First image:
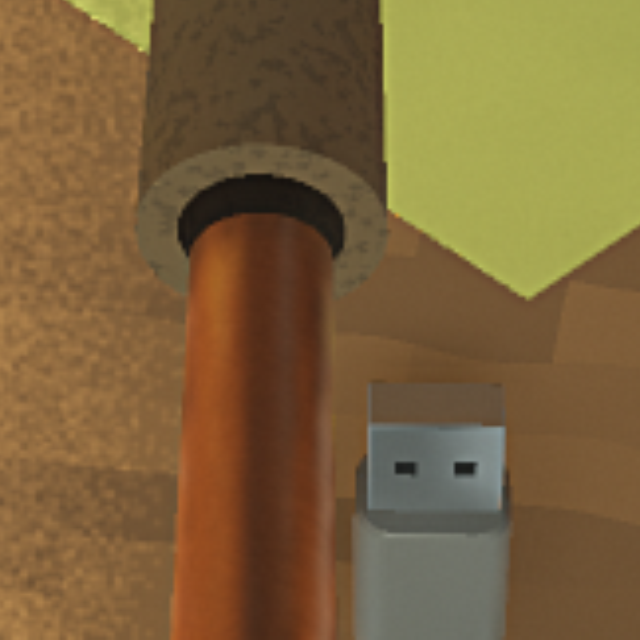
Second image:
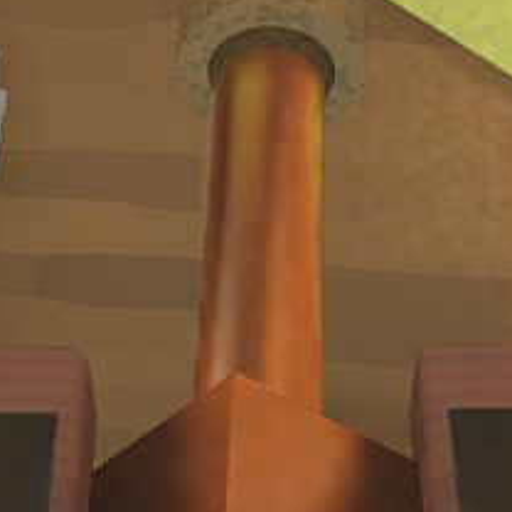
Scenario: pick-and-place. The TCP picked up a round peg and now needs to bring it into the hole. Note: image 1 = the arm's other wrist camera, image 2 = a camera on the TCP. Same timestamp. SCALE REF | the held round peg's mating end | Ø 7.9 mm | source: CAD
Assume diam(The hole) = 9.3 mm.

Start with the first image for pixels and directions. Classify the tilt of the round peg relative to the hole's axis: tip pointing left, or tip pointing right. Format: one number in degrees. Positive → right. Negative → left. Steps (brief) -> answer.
Tip at [261, 260]
10 mm back along its center line: [258, 431]
If it were straight, that would be at [257, 430]
The difference has a component of 1.0 px right
At about 19.66 px/mm, that's 1.0 / 19.66 = 0.1 mm
Its rear end leans asin(0.1 / 10) = 1° that way, so its tip points left
=> -1
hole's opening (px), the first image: [261, 231]
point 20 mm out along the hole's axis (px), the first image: [252, 587]
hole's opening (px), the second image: [271, 73]
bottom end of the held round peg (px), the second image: [270, 88]
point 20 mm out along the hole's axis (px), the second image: [264, 291]
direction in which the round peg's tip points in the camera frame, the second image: [0.04, -0.75, 0.66]
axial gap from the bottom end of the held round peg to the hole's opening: 1.7 mm
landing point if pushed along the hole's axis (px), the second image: [270, 71]
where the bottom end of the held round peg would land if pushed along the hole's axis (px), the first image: [262, 234]
